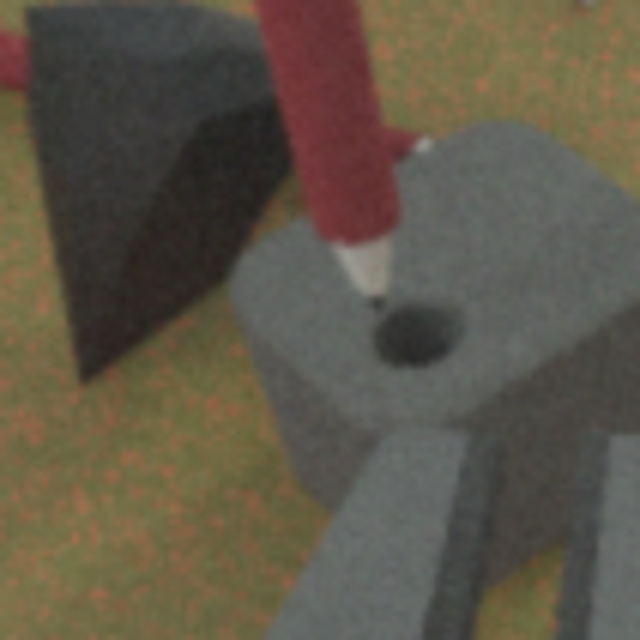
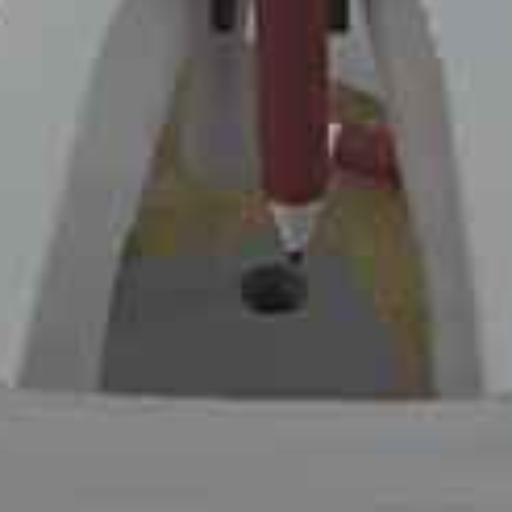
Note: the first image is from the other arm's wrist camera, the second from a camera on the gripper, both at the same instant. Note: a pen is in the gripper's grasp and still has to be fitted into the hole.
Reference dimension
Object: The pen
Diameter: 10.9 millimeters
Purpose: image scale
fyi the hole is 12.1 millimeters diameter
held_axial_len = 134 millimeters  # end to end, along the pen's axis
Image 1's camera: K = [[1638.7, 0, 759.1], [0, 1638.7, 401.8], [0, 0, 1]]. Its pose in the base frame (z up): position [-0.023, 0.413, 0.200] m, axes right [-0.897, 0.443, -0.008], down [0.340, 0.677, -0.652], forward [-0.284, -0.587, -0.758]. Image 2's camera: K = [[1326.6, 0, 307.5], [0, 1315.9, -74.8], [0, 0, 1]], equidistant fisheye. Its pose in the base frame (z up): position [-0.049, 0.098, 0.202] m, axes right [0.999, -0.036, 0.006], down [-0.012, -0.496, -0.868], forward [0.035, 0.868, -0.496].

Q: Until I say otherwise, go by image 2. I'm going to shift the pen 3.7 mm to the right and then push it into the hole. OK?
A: No. That move goes the wrong way. Tilt the pen's upper end 2° nearer to the camera, pivoting on its bottom. Move the pen 3.7 mm to the left. Then slide it straight in.
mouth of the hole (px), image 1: (414, 331)
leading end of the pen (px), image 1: (379, 310)
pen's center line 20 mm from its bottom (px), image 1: (353, 199)
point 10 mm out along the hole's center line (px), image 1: (402, 278)
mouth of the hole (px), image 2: (273, 286)
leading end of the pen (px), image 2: (295, 264)
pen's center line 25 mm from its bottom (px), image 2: (293, 147)
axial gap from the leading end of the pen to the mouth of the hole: 5.5 mm
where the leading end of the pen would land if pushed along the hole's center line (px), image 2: (295, 287)
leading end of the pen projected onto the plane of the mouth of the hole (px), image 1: (387, 339)
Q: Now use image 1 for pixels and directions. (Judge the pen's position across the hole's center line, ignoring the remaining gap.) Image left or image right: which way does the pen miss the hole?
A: Image left
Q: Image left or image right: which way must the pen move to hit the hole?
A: Image right
